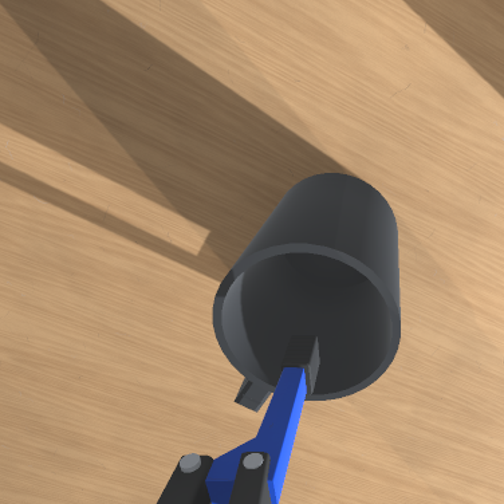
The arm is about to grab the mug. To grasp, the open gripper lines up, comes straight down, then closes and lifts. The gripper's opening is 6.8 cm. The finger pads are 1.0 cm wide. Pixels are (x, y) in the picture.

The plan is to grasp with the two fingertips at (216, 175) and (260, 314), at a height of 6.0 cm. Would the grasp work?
No
